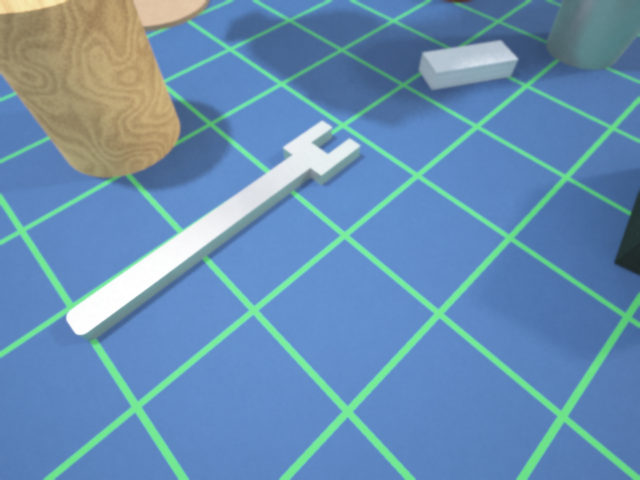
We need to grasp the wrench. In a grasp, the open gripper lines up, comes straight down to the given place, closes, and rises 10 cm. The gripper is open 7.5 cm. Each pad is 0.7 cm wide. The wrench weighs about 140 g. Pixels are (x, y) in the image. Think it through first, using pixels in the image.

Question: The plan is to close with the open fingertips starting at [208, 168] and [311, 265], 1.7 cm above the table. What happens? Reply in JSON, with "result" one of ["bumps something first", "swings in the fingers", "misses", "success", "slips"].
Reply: Way in: clear.
Between the pads: nothing. They close 0.9 cm short of it.
Answer: {"result": "misses"}
